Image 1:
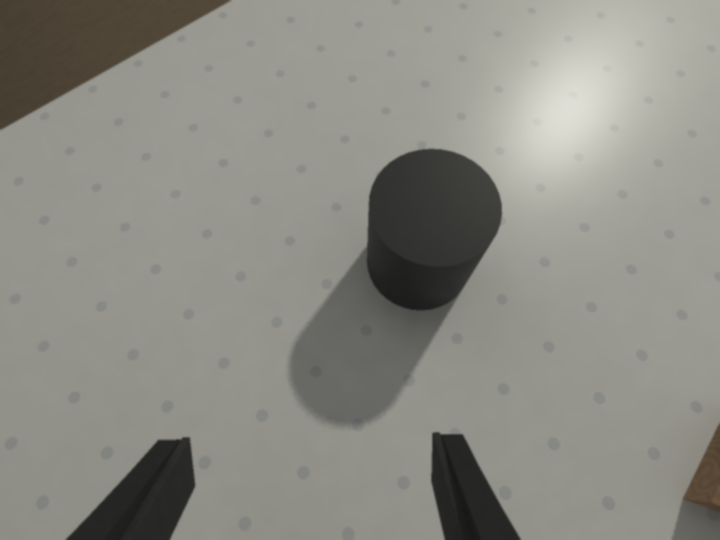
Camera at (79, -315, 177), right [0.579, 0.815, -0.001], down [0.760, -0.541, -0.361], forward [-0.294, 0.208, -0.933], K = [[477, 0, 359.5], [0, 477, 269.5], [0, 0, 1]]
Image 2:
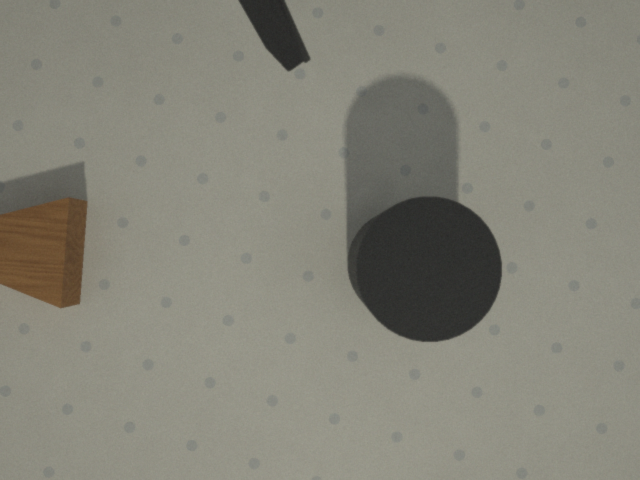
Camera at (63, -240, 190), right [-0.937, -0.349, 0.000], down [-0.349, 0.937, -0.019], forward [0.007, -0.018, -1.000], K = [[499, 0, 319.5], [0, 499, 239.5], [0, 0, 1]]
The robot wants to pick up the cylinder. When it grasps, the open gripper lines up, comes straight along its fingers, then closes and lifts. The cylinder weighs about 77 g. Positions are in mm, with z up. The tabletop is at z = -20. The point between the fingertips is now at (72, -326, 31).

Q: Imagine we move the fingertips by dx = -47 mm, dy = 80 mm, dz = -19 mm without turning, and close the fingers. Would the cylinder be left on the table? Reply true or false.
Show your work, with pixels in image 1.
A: Open fingertips: (336, 225) and (511, 222)
Their height above the table: 32 mm
Way in: clear.
The fingers overlap it by 30 mm from their tips.
Width at the pads: 45 mm
Once gripped, the pads press on it head-on.
Weight: about 77 g
Center of mass: (425, 236)
The pads can hold that.
Answer: false
